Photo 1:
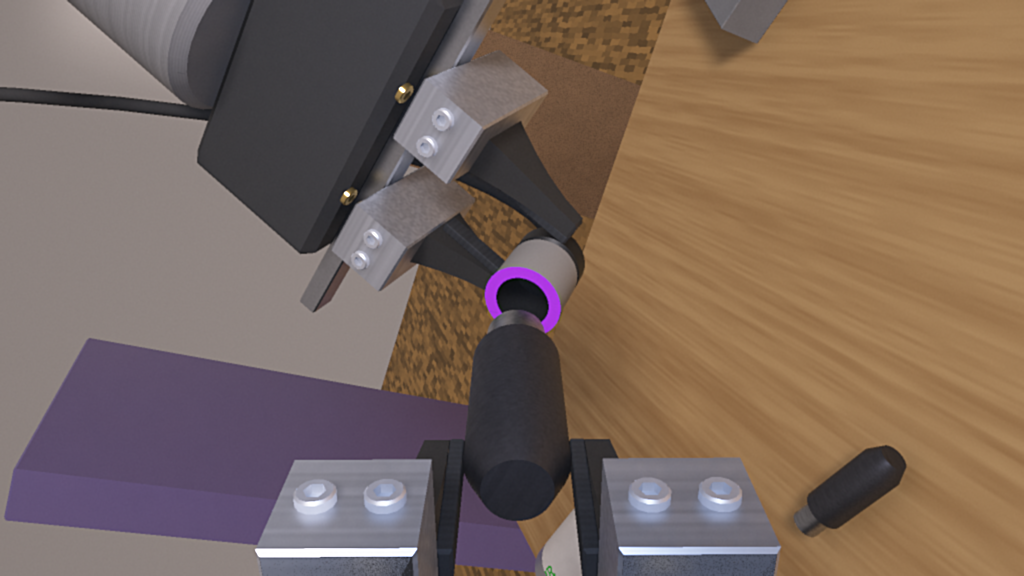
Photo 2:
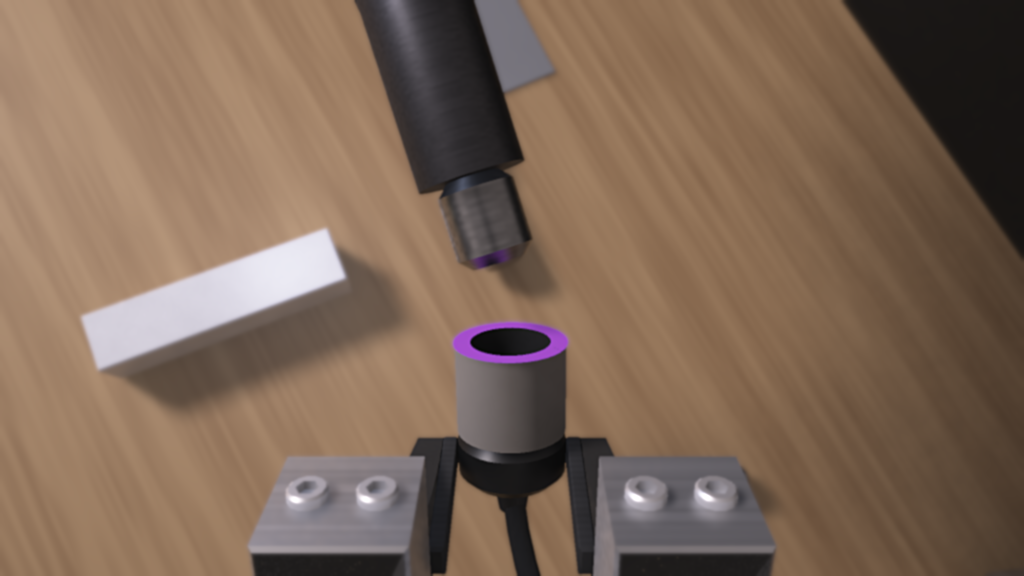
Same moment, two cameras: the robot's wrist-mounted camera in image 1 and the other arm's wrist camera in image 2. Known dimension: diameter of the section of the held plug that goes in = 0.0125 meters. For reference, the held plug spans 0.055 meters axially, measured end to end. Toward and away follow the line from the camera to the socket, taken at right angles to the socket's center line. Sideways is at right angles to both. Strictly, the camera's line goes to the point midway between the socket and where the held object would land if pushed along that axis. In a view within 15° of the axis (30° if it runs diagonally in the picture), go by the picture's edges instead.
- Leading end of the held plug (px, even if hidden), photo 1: [516, 332]
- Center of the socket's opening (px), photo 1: [522, 302]
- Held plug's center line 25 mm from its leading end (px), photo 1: [516, 390]
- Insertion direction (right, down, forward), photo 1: [0.34, -0.48, 0.81]
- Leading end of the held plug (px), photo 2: [499, 262]
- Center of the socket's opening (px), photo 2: [510, 341]
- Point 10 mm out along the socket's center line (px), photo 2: [509, 281]
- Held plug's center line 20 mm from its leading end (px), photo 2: [460, 140]
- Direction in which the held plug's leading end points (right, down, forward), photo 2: [0.30, 0.95, 0.07]
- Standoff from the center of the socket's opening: 12.4 mm
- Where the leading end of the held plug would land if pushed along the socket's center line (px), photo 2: [500, 336]
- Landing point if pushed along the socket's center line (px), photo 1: [534, 304]
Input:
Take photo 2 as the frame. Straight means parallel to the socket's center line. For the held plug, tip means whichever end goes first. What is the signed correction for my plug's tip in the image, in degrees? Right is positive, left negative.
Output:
-17°
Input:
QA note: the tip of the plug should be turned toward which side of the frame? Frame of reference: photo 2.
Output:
Left
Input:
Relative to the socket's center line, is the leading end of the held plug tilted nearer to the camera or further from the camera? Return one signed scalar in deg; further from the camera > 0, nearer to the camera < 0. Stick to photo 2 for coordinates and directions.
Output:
-13
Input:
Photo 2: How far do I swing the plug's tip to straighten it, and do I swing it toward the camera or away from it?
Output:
13°, away from the camera
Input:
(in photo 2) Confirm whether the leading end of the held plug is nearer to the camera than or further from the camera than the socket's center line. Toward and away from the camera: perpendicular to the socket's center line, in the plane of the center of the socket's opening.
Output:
Further
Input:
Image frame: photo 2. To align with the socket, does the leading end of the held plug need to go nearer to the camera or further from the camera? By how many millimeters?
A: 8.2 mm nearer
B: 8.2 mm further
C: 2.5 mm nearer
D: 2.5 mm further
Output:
C
